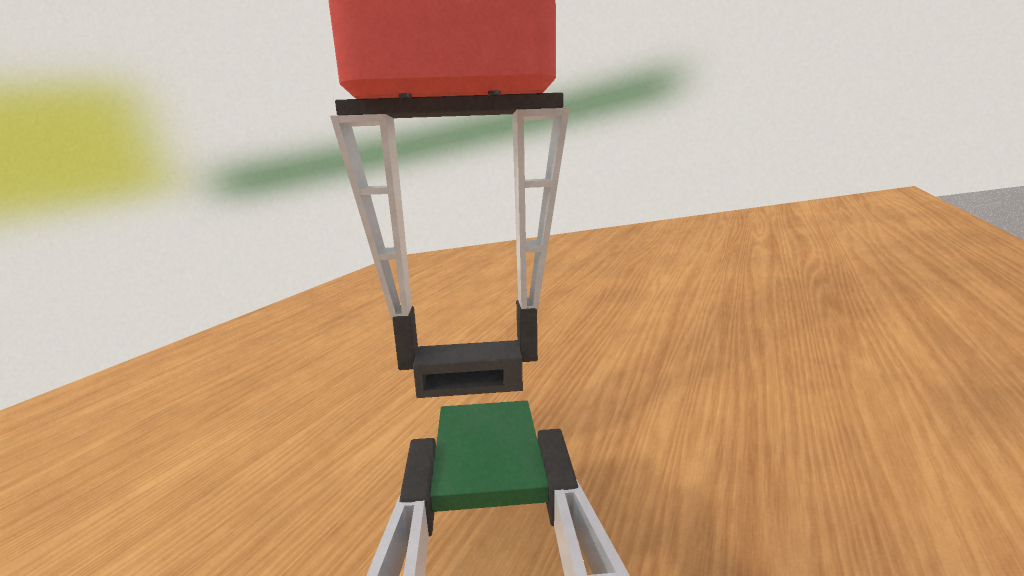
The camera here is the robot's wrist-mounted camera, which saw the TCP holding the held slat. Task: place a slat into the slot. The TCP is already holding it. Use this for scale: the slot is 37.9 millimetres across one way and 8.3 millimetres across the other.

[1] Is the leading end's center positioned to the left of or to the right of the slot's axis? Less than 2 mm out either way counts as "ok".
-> Right
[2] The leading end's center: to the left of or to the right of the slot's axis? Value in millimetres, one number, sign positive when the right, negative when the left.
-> +9.2
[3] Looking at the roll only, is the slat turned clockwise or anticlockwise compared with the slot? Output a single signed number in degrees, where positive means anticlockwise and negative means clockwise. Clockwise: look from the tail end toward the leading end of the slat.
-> 0
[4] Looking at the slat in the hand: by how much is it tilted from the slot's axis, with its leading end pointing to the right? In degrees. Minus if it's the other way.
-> 0
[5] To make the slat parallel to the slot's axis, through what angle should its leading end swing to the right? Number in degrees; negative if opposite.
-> 0
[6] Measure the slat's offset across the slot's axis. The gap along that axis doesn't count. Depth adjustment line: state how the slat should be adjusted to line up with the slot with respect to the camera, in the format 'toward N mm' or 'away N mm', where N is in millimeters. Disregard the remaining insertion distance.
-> away 0.8 mm
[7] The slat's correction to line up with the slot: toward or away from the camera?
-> Away
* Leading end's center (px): (484, 409)
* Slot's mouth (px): (463, 380)
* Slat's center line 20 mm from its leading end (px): (486, 439)
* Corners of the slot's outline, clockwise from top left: (422, 374), (503, 369), (503, 385), (423, 390)
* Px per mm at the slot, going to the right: 2.1
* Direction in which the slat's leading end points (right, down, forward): [-0.07, -0.29, 0.96]
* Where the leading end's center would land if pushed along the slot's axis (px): (482, 377)
